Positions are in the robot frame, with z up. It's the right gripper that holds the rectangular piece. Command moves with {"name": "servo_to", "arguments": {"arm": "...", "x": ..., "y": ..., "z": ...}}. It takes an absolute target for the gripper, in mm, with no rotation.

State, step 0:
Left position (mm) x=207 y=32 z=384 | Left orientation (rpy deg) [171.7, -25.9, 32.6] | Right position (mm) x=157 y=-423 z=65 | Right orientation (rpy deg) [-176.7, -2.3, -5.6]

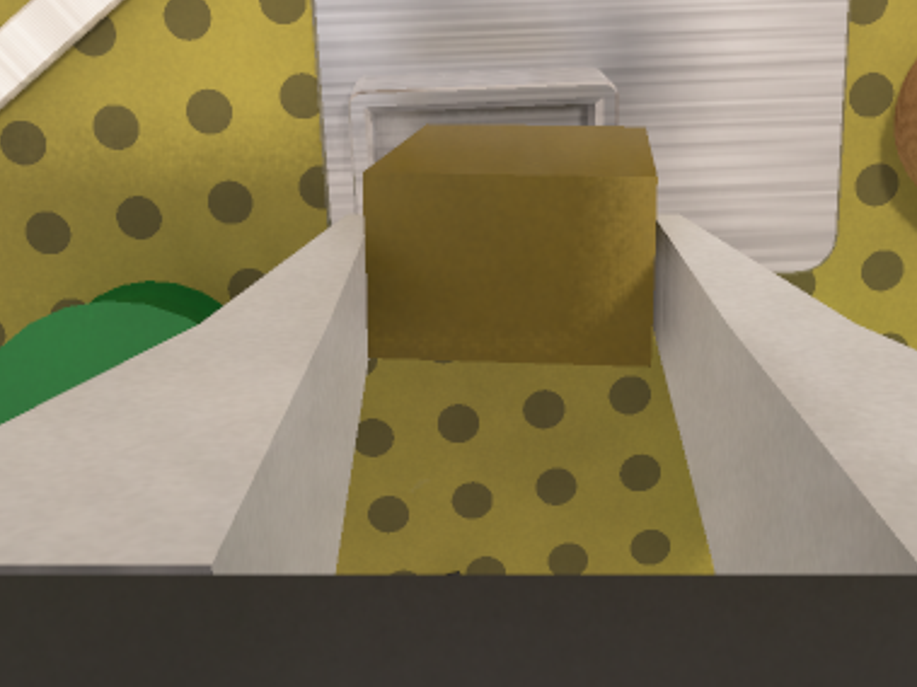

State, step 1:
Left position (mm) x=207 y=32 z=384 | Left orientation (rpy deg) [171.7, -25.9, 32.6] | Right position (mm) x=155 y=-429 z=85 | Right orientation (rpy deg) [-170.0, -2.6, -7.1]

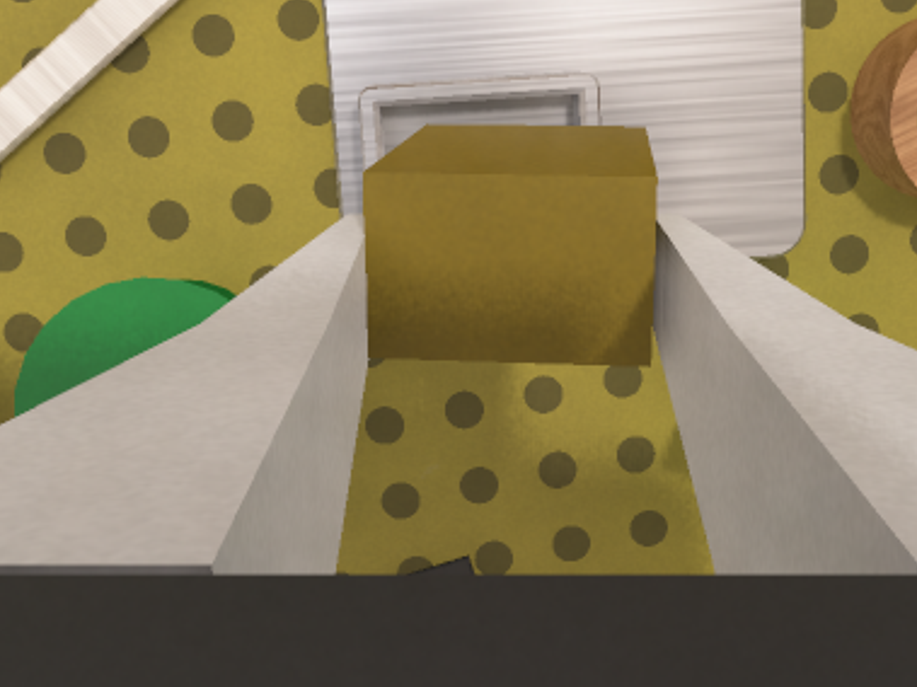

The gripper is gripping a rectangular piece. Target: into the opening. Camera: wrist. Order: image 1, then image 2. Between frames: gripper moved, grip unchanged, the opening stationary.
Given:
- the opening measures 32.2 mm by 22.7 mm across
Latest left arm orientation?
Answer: [171.7, -25.9, 32.6]
